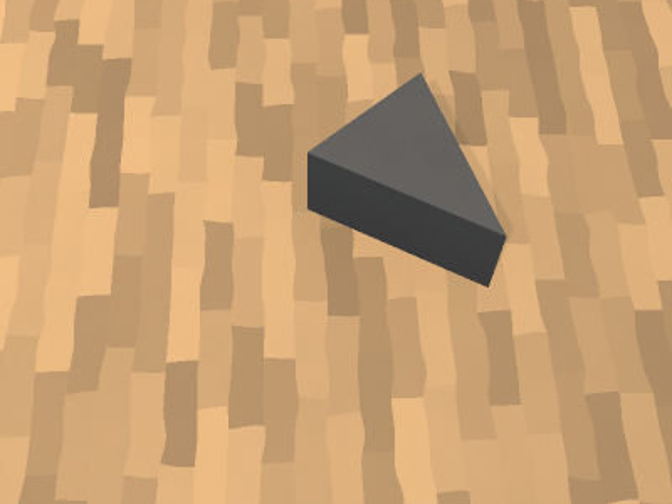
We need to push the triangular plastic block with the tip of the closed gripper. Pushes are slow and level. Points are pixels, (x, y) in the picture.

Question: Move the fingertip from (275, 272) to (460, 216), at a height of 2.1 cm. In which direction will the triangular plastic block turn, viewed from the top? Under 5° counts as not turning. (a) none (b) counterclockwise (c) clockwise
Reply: b
